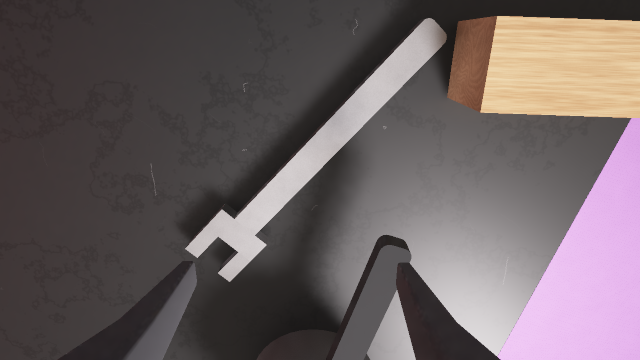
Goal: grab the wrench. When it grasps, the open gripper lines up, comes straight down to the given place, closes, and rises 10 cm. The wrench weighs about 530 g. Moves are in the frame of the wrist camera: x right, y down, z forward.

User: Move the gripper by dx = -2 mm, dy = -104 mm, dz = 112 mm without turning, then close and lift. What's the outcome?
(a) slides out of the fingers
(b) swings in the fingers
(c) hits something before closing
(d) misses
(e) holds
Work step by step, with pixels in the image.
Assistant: Open fingertips: [244, 84] and [361, 85]
Their height above the table: 3 mm
Way in: a finger hits the wrench at [362, 93].
Answer: c

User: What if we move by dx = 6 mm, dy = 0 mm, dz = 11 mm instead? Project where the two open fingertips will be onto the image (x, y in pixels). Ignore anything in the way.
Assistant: [217, 267] and [404, 268]

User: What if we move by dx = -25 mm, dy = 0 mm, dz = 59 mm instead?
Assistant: [184, 247] and [330, 248]

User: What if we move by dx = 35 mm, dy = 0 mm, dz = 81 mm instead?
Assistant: [295, 240] and [427, 241]

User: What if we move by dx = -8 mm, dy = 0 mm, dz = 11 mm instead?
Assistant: [185, 266] and [372, 267]

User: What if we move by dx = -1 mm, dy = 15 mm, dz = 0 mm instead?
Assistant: [193, 310] and [394, 311]

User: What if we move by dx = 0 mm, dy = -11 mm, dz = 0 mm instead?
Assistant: [195, 244] and [396, 245]

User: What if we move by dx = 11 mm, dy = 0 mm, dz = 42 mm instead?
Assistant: [243, 252] and [401, 253]
